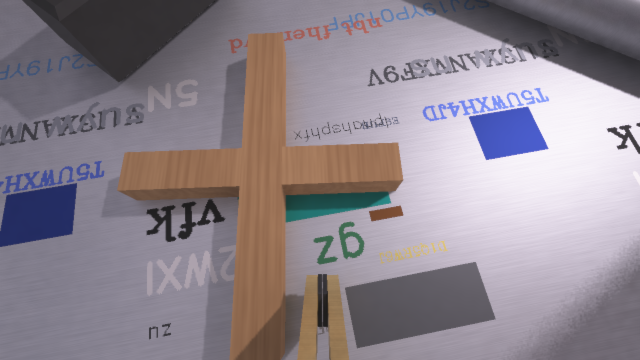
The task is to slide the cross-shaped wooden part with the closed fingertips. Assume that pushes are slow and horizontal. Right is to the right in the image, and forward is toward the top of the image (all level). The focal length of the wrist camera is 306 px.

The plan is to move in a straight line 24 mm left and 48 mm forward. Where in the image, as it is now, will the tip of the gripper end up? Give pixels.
[263, 165]

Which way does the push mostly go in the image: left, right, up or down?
up

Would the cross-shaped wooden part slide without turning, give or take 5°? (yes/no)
yes
